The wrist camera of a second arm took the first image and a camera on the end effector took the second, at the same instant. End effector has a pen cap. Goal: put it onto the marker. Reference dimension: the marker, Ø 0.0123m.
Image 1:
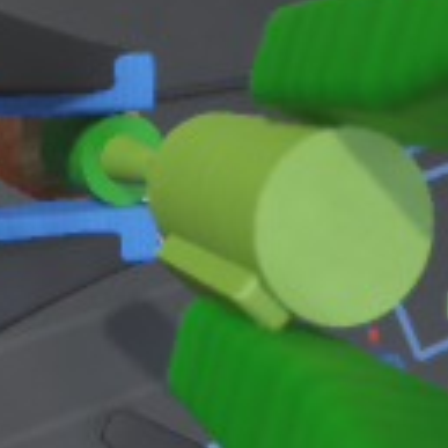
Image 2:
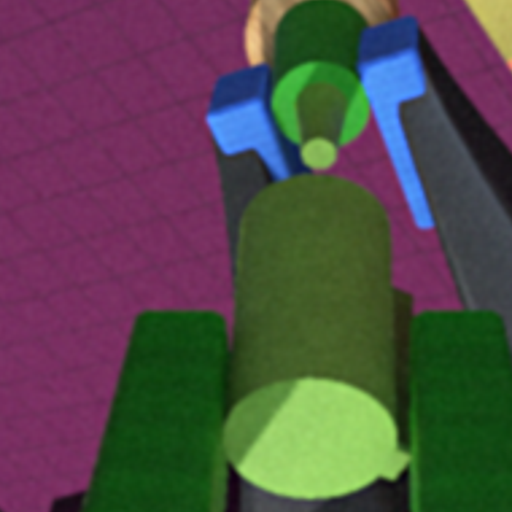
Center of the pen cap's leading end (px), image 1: (218, 188)
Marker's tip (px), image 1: (158, 170)
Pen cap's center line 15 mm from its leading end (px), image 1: (276, 206)
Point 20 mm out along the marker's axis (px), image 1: (240, 195)
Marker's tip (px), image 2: (319, 154)
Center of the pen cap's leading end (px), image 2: (315, 232)
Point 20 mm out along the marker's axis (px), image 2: (314, 256)
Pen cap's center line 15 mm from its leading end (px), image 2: (313, 334)
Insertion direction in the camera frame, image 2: [0.00, -0.60, 0.80]
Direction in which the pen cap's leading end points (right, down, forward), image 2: [0.00, -0.69, 0.73]
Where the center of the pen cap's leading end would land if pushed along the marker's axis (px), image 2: (319, 155)
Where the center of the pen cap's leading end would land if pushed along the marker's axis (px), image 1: (157, 170)

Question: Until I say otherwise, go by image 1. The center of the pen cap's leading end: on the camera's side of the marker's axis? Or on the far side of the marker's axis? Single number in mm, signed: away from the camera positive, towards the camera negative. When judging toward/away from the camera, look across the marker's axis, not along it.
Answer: -0.1

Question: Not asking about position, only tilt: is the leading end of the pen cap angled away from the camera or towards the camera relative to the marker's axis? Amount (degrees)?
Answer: 7° away

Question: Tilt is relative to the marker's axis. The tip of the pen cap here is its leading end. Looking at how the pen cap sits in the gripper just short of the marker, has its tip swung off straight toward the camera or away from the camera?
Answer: Its tip has swung 7° away from the camera.

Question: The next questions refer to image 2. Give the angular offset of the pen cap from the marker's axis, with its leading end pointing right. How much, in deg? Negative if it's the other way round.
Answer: 0
